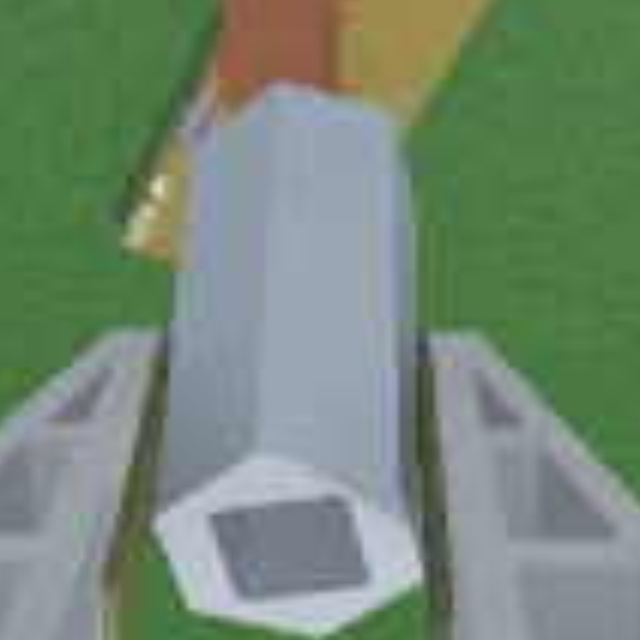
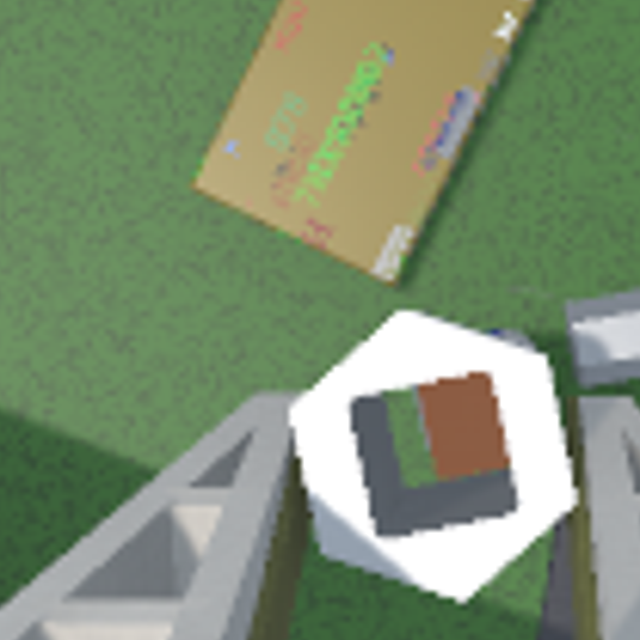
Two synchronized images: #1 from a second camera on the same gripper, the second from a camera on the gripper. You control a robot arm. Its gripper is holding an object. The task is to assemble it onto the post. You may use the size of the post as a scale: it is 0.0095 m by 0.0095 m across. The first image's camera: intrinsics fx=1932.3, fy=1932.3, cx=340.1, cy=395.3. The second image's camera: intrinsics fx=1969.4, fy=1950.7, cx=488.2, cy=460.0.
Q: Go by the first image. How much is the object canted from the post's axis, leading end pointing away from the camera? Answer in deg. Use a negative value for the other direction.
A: 0
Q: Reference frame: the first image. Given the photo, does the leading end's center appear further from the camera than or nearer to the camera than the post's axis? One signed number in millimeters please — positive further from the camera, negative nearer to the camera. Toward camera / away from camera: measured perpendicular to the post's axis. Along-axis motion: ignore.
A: 0.1
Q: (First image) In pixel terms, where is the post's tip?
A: (279, 102)
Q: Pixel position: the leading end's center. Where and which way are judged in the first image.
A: (305, 173)
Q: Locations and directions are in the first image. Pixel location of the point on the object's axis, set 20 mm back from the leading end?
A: (299, 327)
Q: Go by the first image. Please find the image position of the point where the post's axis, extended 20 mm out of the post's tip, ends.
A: (272, 245)
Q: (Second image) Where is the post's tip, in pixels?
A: (476, 422)
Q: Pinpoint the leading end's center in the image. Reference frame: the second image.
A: (447, 423)
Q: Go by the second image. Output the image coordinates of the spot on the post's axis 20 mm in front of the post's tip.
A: (474, 432)
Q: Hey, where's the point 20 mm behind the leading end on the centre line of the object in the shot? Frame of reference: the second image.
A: (442, 436)
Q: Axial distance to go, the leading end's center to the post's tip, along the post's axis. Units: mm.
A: 10.0 mm
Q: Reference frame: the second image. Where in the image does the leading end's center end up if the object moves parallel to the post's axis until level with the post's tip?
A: (450, 419)
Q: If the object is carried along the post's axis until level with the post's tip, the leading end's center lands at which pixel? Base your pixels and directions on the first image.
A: (307, 105)
